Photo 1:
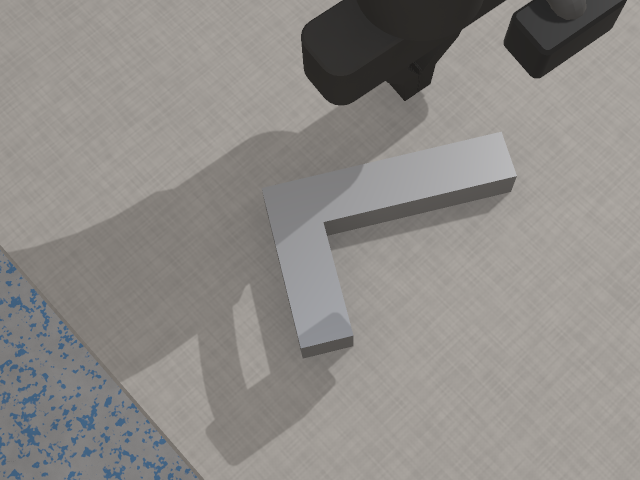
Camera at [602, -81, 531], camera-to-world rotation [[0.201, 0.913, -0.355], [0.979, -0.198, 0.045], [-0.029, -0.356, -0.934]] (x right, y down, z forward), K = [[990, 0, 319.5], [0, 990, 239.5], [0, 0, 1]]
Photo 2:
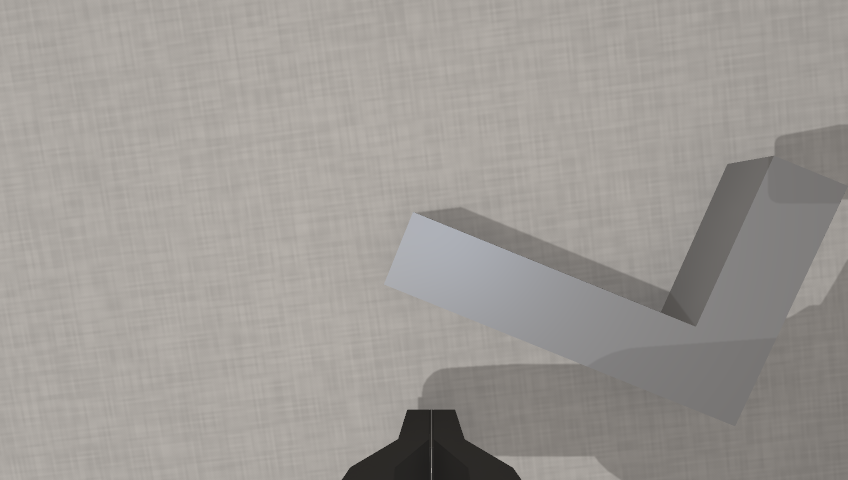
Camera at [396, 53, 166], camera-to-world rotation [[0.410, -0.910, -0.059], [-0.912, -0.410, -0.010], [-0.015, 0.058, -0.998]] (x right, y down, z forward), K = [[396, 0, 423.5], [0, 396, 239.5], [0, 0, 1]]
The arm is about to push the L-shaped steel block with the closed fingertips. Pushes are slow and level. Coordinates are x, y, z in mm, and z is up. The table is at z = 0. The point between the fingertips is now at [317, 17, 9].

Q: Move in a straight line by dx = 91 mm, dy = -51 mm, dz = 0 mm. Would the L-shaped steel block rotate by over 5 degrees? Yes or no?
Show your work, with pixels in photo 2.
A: The push goes from [431, 429] to [642, 281].
In photo 2, it goes mostly right.
The center of mass is at [623, 294].
The push's line passes through the center of mass.
Pushing right, through the center of mass, slides it with almost no turn.
Answer: No
